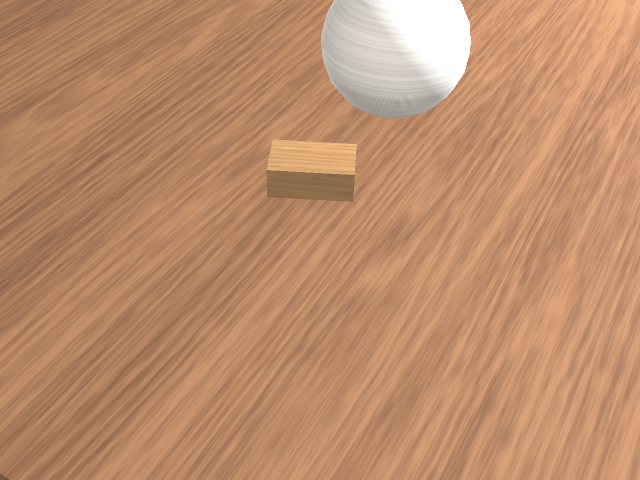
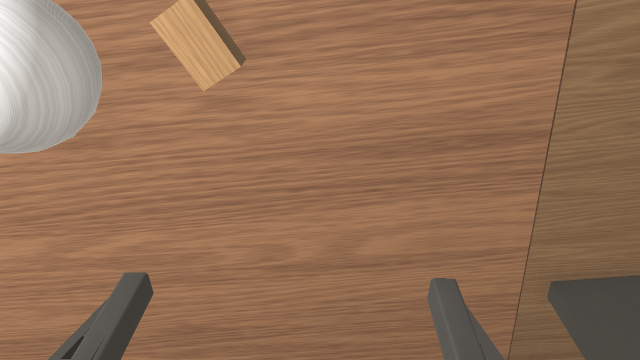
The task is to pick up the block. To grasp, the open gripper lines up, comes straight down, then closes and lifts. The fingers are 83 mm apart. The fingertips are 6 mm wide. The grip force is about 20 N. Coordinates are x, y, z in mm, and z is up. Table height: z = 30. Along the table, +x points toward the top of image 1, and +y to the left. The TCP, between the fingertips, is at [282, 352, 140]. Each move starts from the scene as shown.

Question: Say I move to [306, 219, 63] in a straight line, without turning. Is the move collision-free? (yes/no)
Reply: no

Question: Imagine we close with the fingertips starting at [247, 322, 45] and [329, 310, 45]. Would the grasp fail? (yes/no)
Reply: yes

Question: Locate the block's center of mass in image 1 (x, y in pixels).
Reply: [312, 170]

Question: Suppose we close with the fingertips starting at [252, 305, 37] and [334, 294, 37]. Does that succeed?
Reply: Yes

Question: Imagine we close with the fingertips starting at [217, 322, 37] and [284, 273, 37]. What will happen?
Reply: A finger hits the block on the way in.

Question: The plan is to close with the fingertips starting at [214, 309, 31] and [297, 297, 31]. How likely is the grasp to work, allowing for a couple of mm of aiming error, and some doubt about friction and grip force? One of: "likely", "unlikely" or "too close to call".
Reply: unlikely

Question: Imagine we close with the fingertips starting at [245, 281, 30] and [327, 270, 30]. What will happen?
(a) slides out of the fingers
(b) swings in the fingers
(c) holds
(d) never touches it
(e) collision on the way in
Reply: e
